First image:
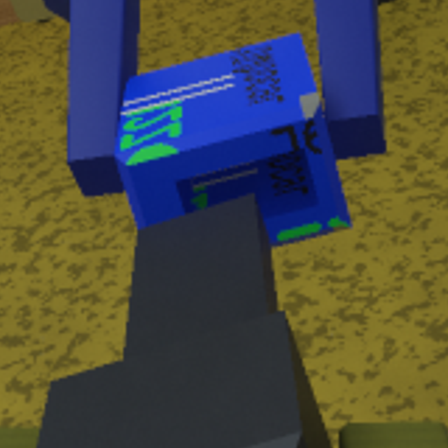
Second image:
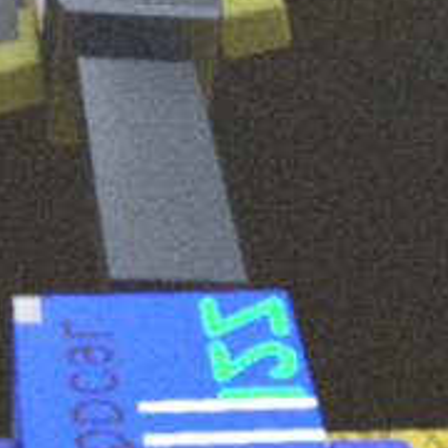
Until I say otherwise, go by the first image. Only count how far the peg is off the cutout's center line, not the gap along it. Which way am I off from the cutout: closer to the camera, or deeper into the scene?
Deeper into the scene.
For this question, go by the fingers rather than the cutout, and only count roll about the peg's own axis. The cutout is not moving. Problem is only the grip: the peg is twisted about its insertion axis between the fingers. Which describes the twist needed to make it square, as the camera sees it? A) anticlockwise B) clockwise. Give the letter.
B
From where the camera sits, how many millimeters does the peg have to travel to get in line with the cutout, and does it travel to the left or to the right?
6 mm, to the right
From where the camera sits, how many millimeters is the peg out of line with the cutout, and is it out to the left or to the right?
6 mm, to the left
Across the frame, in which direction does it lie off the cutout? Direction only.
left
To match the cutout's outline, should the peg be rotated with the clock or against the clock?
with
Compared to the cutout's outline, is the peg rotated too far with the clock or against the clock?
against
